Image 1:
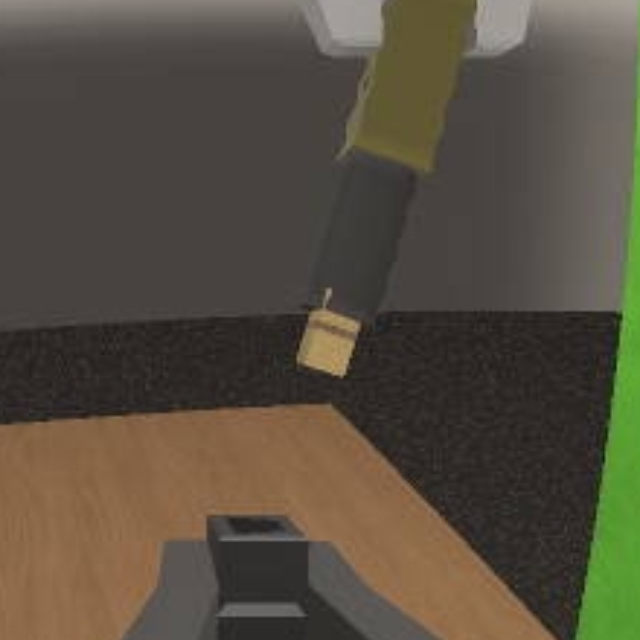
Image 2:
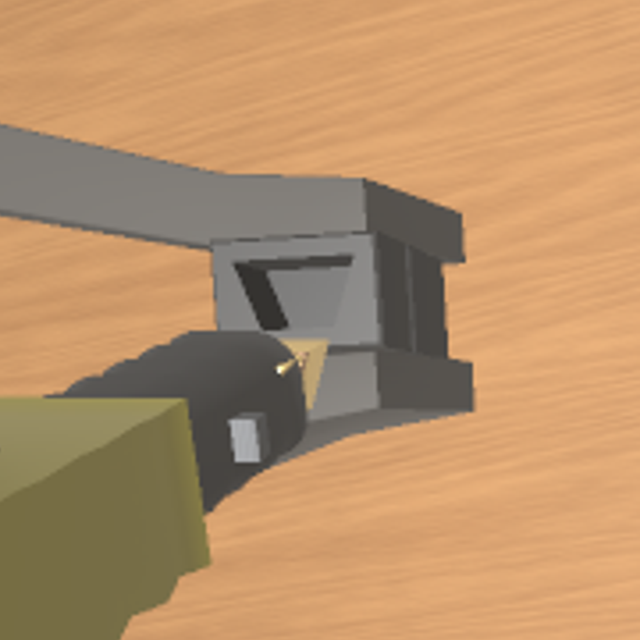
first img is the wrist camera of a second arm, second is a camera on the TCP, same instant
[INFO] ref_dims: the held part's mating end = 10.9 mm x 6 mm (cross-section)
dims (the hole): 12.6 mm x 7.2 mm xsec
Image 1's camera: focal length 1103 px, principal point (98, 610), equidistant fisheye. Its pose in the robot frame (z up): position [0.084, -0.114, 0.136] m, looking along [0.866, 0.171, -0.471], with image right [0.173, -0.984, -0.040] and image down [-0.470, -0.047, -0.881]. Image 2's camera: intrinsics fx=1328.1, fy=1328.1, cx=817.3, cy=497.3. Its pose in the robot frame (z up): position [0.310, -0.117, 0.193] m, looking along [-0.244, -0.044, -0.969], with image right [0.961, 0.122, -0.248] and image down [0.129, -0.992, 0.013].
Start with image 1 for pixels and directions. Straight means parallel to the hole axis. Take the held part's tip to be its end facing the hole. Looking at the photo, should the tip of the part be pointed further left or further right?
It should be pointed further right.
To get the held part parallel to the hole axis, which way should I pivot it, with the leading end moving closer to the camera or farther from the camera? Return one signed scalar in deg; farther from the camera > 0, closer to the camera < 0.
3
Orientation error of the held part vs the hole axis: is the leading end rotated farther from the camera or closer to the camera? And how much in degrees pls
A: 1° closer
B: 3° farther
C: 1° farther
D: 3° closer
D
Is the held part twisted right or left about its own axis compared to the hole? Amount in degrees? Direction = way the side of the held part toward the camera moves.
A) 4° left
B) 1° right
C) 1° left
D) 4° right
A
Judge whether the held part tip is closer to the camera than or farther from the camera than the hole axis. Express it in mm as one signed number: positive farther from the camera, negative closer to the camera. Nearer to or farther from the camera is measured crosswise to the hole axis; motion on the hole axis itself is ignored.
7.7
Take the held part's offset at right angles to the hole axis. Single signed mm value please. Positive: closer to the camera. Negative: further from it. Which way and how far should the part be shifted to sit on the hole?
7.7
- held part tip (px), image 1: (320, 369)
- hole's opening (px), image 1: (255, 525)
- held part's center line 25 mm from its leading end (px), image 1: (370, 203)
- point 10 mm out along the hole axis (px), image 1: (257, 452)
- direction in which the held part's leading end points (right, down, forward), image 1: [-0.28, 0.93, 0.25]
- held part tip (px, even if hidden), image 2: (271, 372)
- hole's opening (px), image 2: (295, 293)
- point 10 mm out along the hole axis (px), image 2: (251, 281)
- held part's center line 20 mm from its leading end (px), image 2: (163, 436)
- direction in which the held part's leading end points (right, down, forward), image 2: [0.00, -0.32, 0.95]
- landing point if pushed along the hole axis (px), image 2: (361, 383)
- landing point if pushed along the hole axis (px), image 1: (315, 517)
